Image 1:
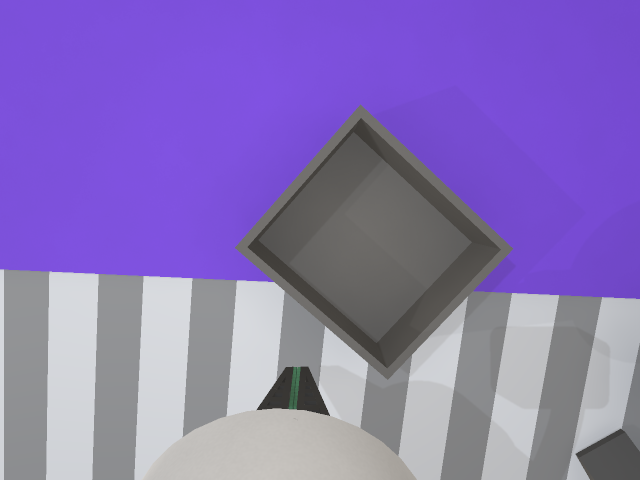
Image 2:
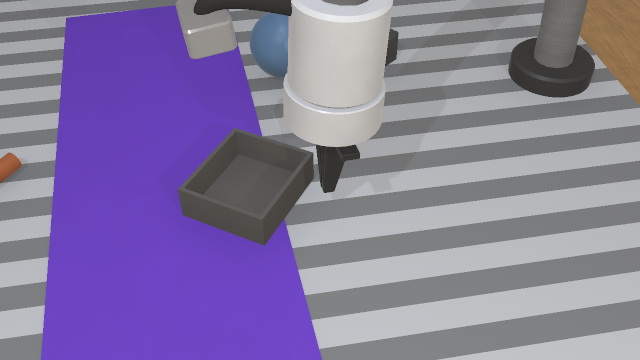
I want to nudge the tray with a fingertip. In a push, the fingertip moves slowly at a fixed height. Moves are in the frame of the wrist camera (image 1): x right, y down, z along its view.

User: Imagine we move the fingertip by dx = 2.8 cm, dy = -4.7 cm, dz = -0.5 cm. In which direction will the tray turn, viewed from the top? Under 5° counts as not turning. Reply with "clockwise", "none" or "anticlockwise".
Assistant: none

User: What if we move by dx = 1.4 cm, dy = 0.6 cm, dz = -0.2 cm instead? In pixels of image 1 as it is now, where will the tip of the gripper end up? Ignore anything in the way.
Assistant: [326, 389]

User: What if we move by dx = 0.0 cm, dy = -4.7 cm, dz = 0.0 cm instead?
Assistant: [297, 280]

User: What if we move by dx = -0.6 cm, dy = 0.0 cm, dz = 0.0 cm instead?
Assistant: [284, 375]
